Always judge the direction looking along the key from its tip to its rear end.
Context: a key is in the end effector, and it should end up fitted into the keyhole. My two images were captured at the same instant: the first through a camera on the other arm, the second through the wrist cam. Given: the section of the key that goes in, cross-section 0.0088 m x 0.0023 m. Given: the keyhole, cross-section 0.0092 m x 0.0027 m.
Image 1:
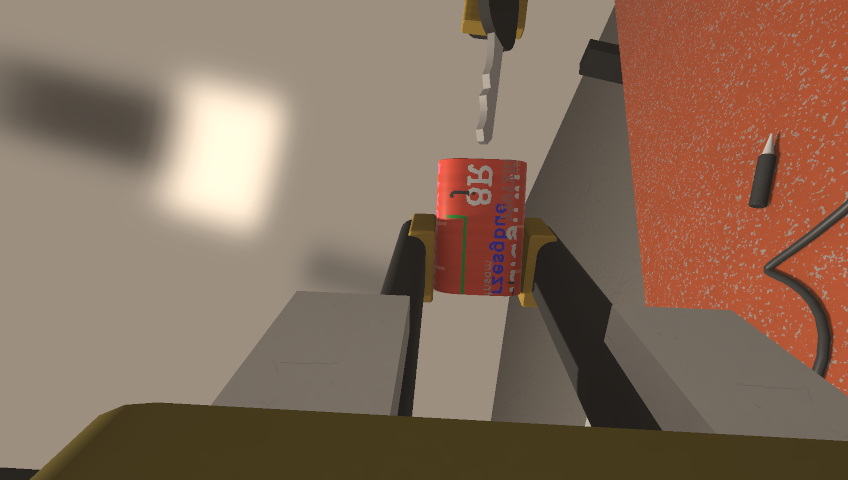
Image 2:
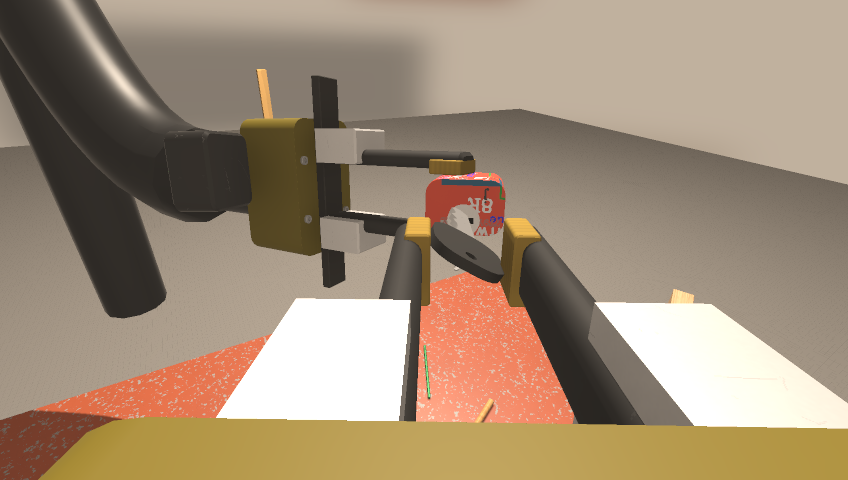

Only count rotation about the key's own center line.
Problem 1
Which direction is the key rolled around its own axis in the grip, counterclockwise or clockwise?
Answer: counterclockwise
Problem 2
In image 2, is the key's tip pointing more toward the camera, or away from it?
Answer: away
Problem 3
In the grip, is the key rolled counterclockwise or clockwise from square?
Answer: counterclockwise
